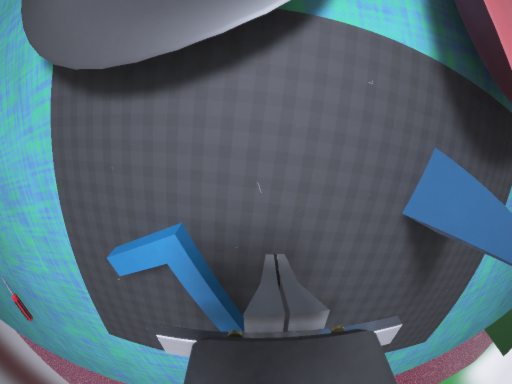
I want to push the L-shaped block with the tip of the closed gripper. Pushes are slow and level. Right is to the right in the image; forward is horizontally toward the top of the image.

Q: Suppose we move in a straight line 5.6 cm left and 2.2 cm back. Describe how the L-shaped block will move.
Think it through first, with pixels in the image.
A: The push goes from (274, 257) to (184, 281).
In the image, it goes mostly left.
The center of mass is at (184, 280).
The push's line passes through the center of mass.
Pushing left, through the center of mass, slides it with almost no turn.
Answer: It slides along with almost no turn.

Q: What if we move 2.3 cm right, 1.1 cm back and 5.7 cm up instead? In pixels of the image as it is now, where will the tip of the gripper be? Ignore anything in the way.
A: (336, 351)
